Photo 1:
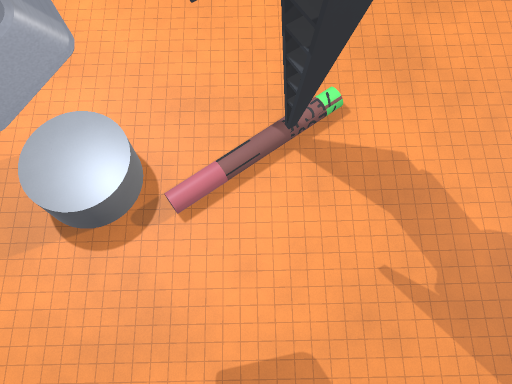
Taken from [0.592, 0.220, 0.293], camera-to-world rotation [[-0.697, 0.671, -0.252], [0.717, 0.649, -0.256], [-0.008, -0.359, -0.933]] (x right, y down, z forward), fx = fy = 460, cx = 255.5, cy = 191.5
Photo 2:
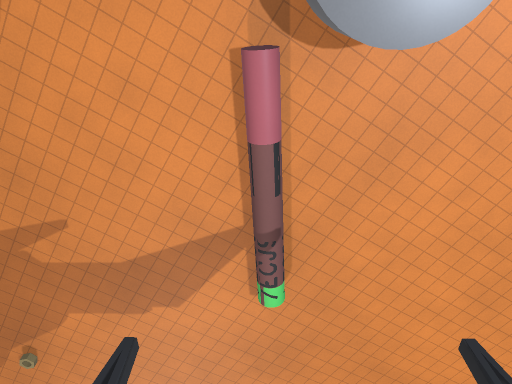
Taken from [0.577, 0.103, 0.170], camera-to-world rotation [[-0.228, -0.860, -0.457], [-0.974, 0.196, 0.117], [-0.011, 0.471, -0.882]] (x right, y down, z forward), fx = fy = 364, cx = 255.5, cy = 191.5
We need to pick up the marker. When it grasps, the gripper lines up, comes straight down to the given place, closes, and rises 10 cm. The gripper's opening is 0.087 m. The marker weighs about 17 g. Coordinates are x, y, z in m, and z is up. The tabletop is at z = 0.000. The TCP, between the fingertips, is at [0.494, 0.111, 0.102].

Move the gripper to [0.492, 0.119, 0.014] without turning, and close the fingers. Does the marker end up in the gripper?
No.
